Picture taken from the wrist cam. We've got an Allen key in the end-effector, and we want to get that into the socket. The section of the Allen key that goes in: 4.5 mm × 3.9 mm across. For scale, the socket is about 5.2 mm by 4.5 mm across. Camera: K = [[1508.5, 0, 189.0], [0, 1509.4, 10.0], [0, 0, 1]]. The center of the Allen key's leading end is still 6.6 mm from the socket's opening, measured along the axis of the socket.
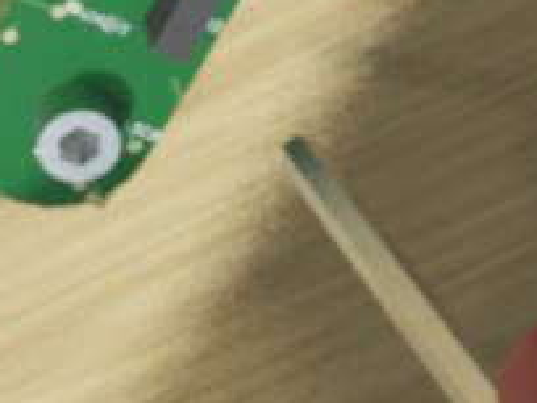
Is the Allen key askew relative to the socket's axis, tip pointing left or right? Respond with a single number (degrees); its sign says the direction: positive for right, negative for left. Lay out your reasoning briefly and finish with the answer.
Tip at [296, 150]
30 mm back along its center line: [425, 322]
If it were straight, that would be at [371, 331]
The difference has a component of 55.5 px right
At about 11.24 px/mm, that's 55.5 / 11.24 = 4.9 mm
Its rear end leans asin(4.9 / 30) = 9° that way, so its tip points left
So: -9
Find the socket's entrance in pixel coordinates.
[79, 147]
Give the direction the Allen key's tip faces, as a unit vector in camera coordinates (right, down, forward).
[-0.32, -0.43, 0.84]
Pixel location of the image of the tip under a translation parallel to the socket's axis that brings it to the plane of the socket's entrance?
[283, 118]
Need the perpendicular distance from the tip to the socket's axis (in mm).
22.5
